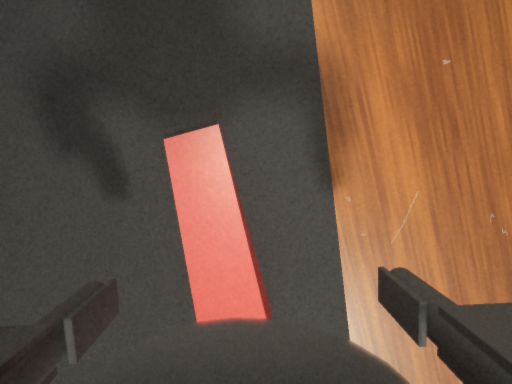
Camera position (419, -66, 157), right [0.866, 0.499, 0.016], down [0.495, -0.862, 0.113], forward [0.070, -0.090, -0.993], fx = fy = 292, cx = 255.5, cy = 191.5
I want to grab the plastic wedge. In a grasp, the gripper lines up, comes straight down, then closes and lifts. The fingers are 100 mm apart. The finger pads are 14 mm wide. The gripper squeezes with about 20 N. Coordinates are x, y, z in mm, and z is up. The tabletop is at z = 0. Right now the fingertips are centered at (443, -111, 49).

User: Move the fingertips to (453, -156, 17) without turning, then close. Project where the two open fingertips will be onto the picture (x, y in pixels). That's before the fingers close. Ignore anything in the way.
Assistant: (123, 349) and (319, 340)

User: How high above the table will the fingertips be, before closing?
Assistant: 17 mm

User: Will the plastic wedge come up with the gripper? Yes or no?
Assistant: No
